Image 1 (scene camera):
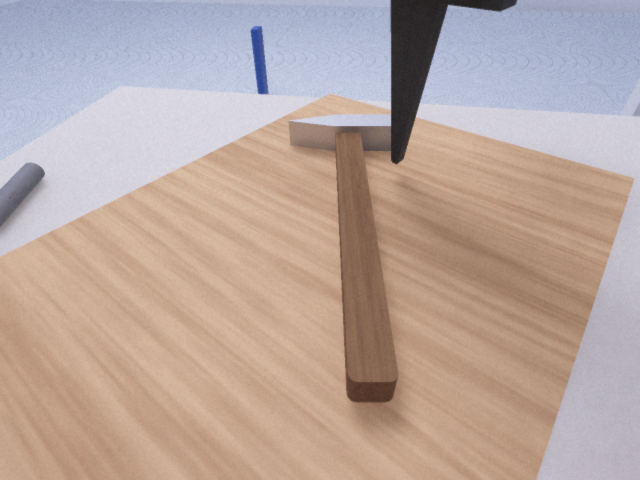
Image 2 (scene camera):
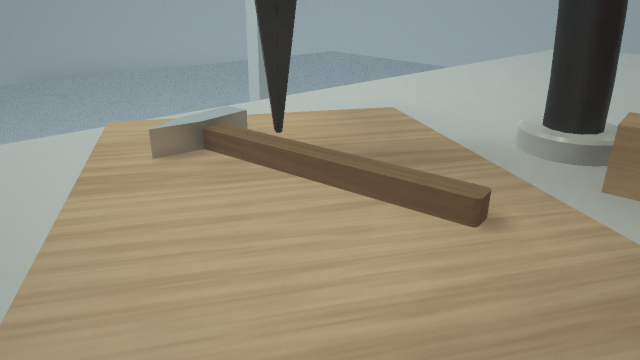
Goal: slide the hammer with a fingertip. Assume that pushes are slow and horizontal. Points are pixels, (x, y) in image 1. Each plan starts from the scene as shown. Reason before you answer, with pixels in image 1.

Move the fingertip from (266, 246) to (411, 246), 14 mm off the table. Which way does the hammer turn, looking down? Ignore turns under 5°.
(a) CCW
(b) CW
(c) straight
Center of mass: (351, 142)
Looking along the push, its line passes 141 mm right of the center of mass.
Pushing on the right turns it counterclockwise.
Answer: a

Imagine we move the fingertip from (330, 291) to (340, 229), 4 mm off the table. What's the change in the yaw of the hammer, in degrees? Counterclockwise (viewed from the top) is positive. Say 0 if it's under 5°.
Center of mass: (351, 142)
Looking along the push, its line passes 1 mm right of the center of mass.
That leaves almost no lever to turn it.
Answer: 0
